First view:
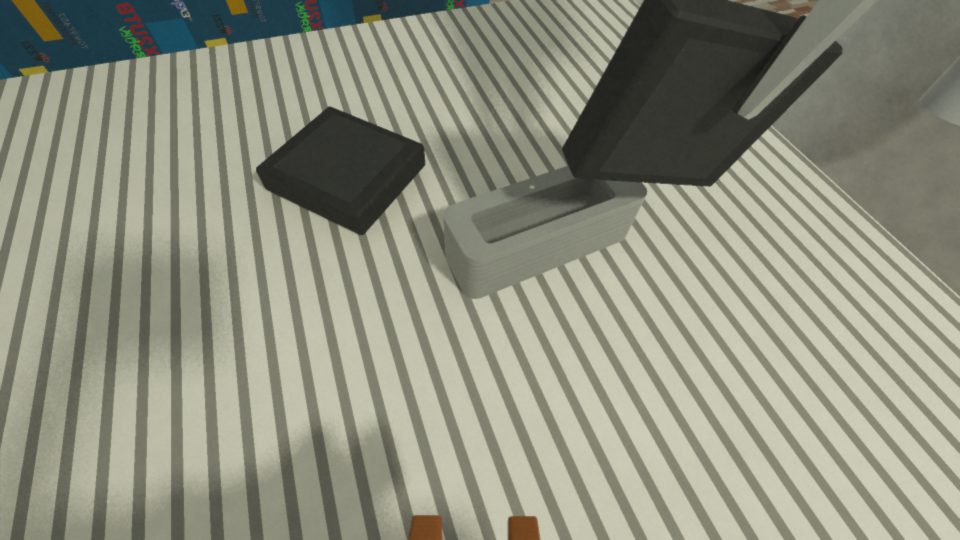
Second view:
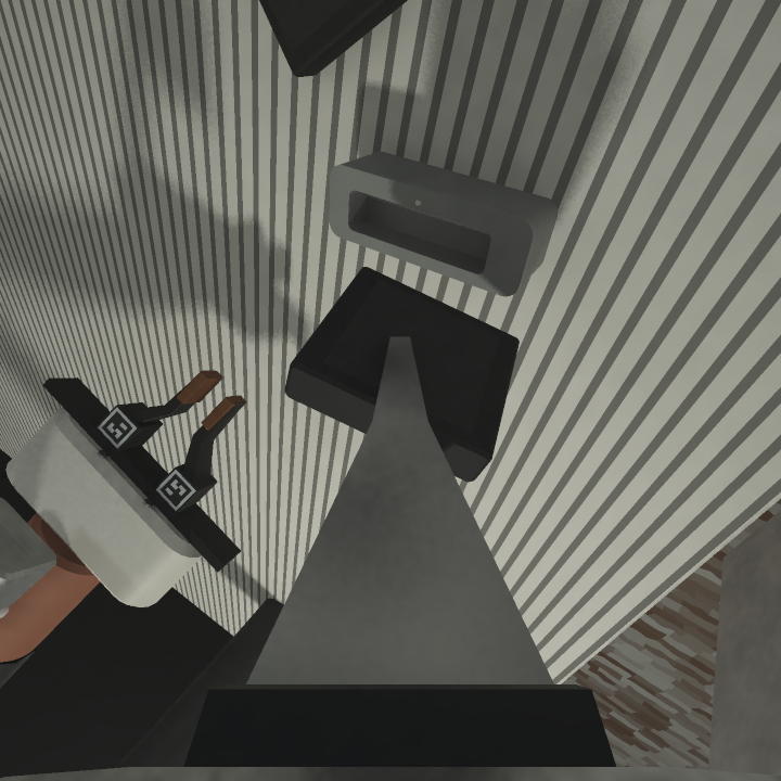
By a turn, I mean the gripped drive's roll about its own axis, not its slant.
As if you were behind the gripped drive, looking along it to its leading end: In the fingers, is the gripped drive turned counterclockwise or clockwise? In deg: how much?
clockwise, 22°
